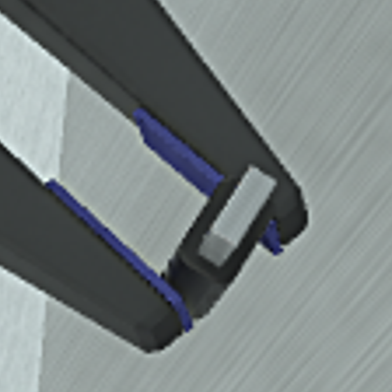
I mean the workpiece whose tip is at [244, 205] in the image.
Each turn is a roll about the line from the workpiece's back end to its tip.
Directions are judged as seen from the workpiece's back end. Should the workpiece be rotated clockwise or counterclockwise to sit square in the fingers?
Counterclockwise
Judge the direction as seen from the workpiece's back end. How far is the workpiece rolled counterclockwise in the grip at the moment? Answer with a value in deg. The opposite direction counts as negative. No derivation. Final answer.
-17
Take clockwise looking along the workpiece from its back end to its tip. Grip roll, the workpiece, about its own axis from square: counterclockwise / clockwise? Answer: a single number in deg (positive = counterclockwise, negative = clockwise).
-17
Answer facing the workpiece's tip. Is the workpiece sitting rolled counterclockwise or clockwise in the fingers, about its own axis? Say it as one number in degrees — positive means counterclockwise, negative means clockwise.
17
